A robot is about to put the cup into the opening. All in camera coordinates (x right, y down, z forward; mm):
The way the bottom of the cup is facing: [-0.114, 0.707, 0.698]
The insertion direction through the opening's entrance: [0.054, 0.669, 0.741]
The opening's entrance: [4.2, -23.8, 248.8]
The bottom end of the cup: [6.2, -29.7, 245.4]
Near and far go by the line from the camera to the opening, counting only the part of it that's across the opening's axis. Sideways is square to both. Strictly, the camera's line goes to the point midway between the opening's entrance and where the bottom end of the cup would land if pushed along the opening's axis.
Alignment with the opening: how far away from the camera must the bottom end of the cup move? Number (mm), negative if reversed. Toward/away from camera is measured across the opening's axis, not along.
-2.1
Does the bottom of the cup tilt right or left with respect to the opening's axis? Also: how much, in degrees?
10 degrees left
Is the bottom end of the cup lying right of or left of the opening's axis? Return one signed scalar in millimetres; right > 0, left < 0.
2.3
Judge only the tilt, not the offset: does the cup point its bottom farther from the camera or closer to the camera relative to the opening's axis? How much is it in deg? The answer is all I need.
3 degrees closer
